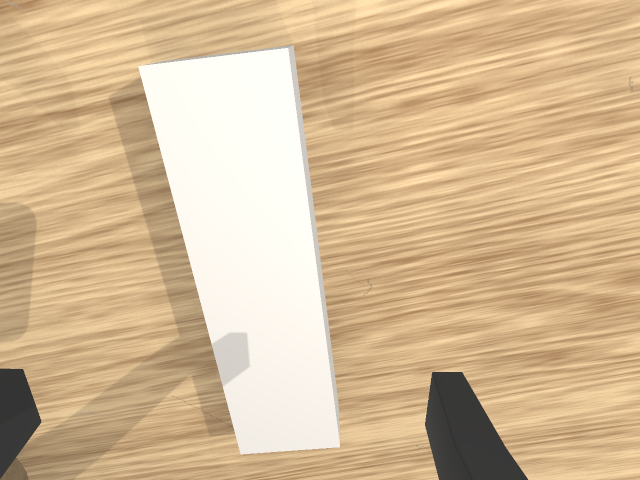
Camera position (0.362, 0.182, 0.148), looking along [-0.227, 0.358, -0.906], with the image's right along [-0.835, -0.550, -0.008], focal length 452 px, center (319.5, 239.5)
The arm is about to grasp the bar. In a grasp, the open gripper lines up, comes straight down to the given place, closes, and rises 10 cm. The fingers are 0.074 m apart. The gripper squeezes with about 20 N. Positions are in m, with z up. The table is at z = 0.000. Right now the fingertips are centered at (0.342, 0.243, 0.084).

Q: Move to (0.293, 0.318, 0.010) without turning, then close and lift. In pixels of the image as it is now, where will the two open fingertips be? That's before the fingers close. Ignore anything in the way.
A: (191, 429) and (368, 430)

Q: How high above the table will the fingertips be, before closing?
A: 0.010 m

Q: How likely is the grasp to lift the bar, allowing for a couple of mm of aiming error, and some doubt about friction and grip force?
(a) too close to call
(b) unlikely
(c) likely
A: c

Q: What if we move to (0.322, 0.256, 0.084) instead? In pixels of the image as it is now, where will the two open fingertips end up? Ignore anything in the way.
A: (107, 475) and (465, 478)
